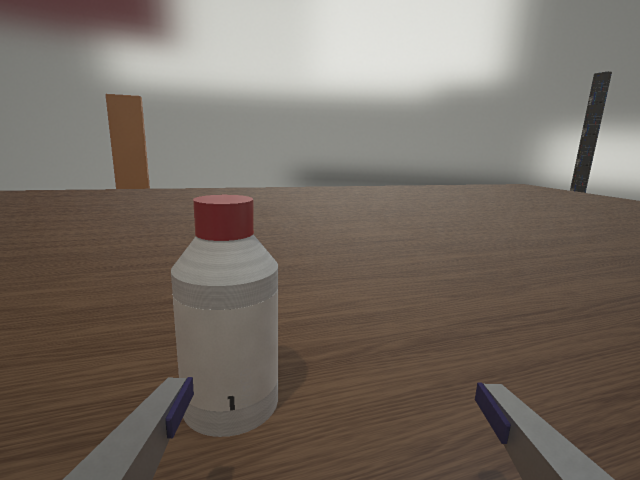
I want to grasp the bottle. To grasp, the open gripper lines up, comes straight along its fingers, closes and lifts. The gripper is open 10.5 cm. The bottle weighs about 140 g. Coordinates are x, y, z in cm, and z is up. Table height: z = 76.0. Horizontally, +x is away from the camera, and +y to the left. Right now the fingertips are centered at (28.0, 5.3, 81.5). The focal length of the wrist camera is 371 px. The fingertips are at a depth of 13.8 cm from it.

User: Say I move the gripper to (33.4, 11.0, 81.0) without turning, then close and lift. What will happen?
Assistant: It's held firmly, and lifts cleanly.
